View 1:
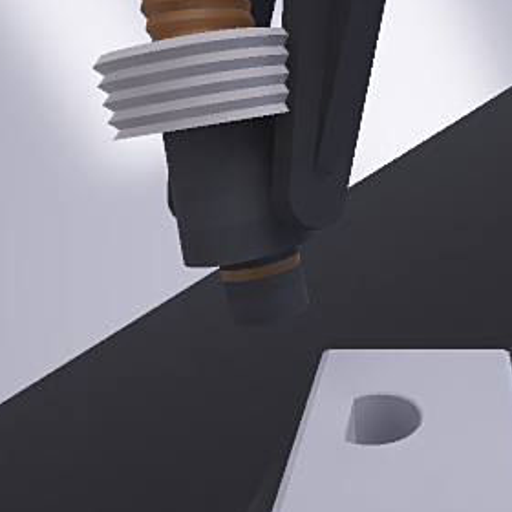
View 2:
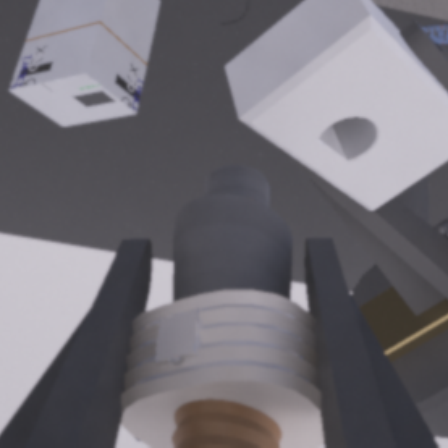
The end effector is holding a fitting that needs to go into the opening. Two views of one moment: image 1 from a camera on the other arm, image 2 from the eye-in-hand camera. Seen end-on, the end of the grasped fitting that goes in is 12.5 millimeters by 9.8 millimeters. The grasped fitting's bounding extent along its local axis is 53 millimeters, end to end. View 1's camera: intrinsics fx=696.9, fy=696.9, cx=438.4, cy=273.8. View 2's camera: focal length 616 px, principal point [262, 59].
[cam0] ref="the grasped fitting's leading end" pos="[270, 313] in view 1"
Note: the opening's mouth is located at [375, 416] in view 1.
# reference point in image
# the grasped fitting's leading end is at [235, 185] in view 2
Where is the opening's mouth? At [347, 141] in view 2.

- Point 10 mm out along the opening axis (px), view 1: [373, 353]
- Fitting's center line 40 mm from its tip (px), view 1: [209, 53]
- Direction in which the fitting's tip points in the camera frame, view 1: [0.16, 0.95, 0.26]
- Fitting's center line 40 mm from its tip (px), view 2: [229, 418]
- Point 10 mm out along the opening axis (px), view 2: [364, 177]
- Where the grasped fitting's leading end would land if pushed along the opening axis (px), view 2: [228, 154]
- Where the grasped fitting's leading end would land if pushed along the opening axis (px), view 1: [275, 357]
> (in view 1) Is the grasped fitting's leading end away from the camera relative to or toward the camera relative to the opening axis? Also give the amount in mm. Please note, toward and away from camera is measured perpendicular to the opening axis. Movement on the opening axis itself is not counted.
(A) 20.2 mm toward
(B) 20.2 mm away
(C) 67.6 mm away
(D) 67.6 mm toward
B
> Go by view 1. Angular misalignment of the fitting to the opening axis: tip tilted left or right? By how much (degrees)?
Right, 7.7°
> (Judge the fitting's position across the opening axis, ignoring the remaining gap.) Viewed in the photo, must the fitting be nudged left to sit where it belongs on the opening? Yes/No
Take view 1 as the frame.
No
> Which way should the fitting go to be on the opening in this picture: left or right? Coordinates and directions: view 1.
right
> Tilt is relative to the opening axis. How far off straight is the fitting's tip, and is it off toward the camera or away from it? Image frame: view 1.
8.5°, toward the camera
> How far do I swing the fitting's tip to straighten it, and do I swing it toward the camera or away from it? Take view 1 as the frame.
8.5°, away from the camera
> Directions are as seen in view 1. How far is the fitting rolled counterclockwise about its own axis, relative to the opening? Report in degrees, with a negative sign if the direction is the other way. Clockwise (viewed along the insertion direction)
-14.7
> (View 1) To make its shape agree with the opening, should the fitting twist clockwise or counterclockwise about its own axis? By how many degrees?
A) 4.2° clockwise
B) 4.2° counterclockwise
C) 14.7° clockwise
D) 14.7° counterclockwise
D
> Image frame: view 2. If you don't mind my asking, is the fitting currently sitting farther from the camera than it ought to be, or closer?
closer
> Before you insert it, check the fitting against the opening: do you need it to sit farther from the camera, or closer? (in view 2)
Farther
